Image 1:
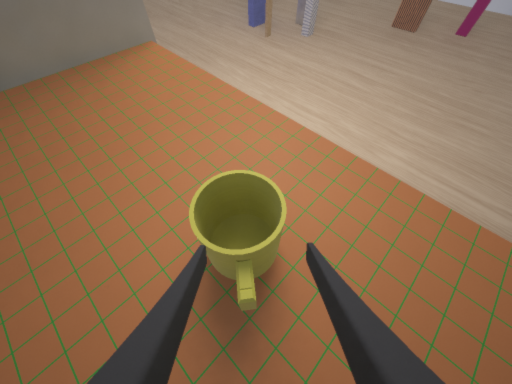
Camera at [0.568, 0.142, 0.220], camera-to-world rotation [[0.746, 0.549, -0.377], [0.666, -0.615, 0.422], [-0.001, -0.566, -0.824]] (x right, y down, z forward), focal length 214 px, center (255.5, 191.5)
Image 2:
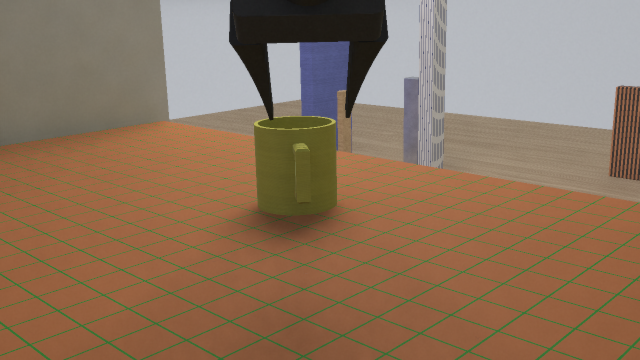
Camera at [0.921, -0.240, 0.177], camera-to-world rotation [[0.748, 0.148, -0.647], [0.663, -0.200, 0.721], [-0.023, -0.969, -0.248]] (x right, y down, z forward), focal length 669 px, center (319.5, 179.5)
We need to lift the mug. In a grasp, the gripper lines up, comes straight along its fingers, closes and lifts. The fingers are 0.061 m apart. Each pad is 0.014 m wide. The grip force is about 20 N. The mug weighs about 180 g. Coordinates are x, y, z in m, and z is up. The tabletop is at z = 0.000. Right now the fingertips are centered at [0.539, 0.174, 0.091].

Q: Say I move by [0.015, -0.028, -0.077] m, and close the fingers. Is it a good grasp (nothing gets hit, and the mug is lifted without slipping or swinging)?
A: No

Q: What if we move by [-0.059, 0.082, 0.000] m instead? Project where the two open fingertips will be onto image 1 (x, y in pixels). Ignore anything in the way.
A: [234, 140] and [303, 139]

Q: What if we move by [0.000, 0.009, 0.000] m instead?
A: [216, 243] and [313, 241]

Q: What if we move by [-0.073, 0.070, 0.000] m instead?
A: [212, 139] and [282, 138]

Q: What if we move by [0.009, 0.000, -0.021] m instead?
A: [221, 272] and [311, 270]
